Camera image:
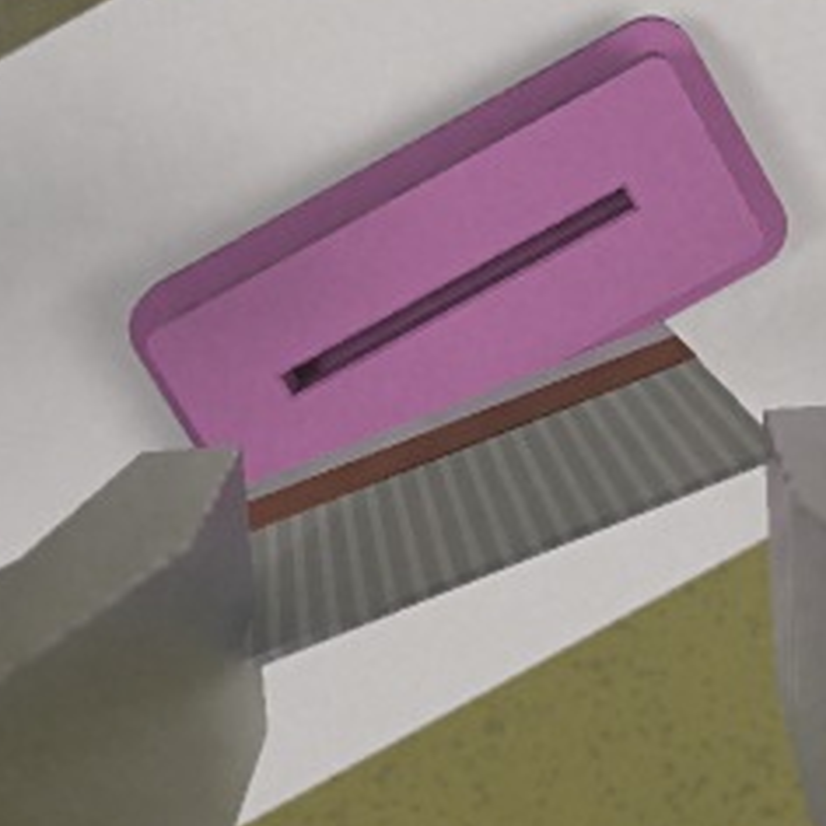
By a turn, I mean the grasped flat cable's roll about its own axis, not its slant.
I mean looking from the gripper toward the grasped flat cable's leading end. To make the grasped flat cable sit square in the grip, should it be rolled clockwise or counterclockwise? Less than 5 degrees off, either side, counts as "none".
Clockwise
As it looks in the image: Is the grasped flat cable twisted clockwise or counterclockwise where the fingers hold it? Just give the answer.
Counterclockwise
